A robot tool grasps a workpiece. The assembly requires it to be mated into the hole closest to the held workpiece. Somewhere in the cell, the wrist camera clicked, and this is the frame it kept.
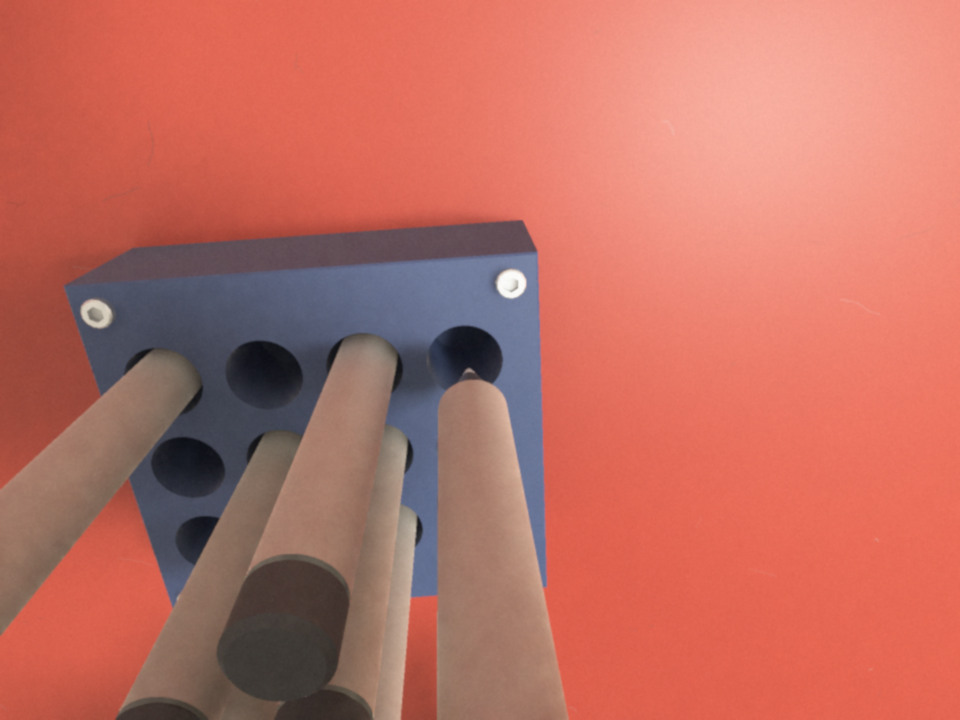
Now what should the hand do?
It's lined up and straight, so push it straight in.
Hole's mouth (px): x=464, y=361
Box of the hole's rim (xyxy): [426, 325, 502, 394]
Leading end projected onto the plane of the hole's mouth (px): x=468, y=365
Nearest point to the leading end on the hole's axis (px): x=465, y=366
